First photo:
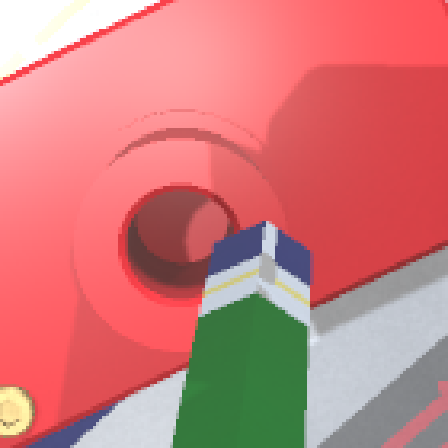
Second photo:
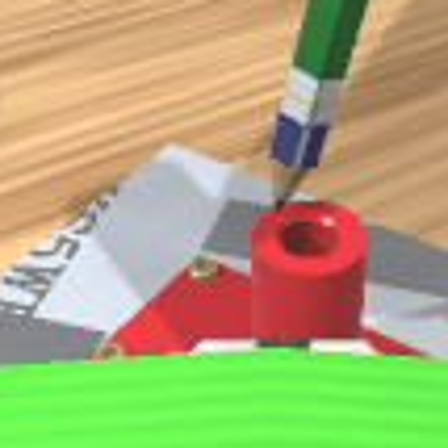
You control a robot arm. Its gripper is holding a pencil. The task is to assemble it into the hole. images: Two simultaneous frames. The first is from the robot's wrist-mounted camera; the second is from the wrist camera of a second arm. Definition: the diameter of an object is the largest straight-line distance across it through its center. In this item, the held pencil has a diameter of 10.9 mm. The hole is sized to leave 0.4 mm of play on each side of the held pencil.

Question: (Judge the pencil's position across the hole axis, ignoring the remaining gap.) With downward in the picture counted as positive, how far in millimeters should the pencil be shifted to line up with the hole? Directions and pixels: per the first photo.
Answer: +1.8 mm
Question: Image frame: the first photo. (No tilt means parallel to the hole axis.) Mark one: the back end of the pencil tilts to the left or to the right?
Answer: left
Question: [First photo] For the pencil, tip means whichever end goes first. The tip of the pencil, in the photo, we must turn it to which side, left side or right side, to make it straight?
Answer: left
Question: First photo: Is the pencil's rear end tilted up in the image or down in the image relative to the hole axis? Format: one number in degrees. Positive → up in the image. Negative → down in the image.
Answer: -13
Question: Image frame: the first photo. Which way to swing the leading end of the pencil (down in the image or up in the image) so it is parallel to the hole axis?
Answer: Down
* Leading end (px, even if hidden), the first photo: [266, 229]
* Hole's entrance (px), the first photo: [180, 246]
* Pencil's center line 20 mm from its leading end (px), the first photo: [257, 298]
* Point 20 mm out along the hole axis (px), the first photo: [179, 270]
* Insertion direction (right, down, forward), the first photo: [-0.04, -0.30, 0.95]
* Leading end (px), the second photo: [277, 209]
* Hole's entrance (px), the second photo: [309, 235]
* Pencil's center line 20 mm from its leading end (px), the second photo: [301, 124]
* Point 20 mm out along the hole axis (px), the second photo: [311, 151]
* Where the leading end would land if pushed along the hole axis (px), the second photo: [277, 214]
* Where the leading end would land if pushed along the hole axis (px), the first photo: [265, 227]
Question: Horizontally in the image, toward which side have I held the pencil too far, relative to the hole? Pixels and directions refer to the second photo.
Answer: The left.
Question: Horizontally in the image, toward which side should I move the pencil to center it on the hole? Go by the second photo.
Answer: The right.
